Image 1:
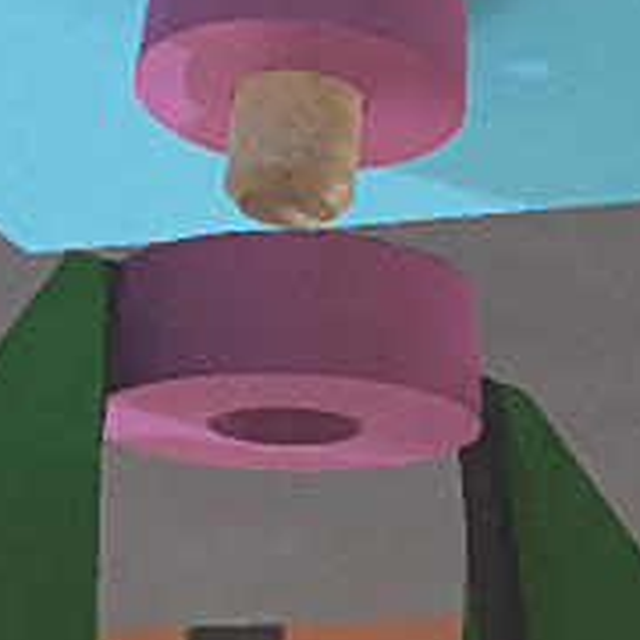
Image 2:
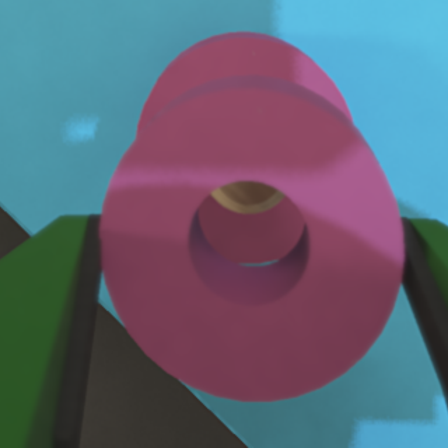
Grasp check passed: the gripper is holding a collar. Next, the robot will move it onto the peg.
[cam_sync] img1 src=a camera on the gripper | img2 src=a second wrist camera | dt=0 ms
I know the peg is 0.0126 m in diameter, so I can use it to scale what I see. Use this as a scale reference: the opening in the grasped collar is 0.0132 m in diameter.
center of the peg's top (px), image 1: (287, 209)
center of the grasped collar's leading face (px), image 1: (289, 292)
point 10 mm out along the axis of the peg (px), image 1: (276, 318)
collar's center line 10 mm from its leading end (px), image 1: (285, 414)
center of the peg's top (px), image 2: (248, 169)
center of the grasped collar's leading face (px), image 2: (251, 210)
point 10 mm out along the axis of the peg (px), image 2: (252, 191)
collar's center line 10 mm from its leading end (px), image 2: (248, 239)
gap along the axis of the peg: 8 mm
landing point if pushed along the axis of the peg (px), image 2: (248, 190)
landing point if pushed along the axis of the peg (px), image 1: (298, 200)
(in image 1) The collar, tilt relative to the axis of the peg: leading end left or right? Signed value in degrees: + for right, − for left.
-4
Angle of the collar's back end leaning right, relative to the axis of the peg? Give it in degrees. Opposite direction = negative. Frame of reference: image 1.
4
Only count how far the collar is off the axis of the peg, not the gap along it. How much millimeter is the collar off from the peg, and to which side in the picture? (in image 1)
1 mm to the right
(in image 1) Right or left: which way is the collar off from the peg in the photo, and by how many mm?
Right, 1 mm
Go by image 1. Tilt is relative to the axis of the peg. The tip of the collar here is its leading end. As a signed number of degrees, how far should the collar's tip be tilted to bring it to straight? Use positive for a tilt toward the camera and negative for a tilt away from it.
-2°
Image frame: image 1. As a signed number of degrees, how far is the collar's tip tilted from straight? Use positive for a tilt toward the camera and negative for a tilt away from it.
+2°
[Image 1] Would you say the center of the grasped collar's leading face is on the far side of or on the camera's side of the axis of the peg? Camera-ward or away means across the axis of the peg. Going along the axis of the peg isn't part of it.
camera's side
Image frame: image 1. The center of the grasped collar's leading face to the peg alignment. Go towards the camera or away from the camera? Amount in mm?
away, 3 mm
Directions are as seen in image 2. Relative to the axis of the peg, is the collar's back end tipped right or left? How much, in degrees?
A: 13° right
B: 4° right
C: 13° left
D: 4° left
D
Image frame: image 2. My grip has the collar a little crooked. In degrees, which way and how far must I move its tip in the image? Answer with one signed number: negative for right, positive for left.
4°
